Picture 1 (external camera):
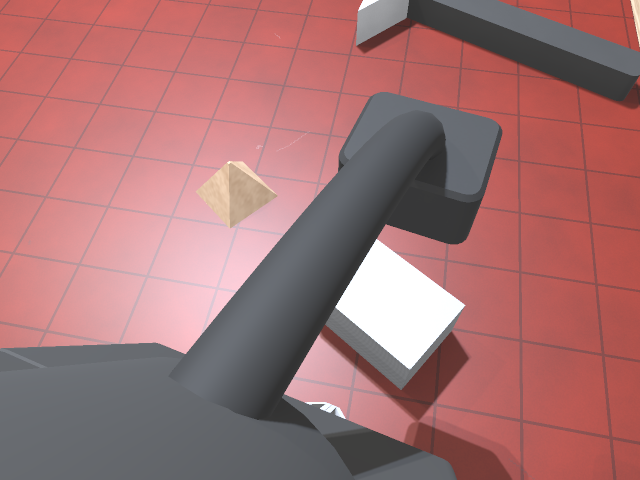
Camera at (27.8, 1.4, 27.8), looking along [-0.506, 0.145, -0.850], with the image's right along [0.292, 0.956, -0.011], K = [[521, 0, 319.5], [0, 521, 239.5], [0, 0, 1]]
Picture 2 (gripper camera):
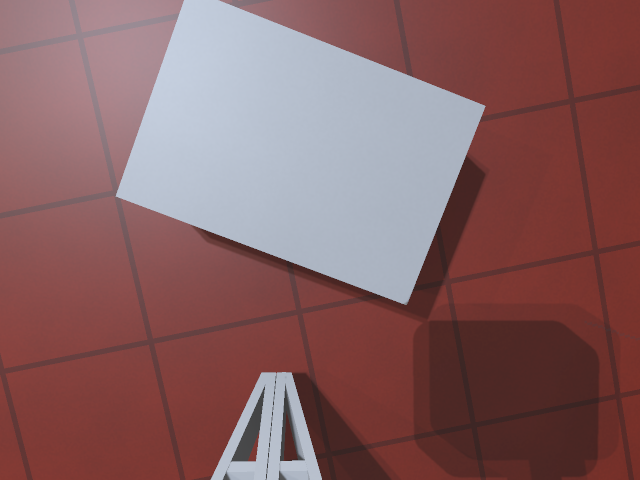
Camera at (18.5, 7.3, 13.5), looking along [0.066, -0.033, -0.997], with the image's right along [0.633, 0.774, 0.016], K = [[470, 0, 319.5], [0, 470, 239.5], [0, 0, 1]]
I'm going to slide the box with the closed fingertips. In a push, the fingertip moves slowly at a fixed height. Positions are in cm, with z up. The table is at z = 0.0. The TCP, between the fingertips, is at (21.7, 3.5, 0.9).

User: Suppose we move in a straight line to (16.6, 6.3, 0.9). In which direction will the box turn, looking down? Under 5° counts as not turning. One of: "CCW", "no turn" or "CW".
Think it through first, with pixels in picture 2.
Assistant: The push goes from (277, 385) to (239, 176).
In picture 2, it goes mostly up.
The center of mass is at (302, 159).
The push's line passes left of the center of mass.
Pushing up, left of the center of mass, turns it clockwise.
Answer: CW
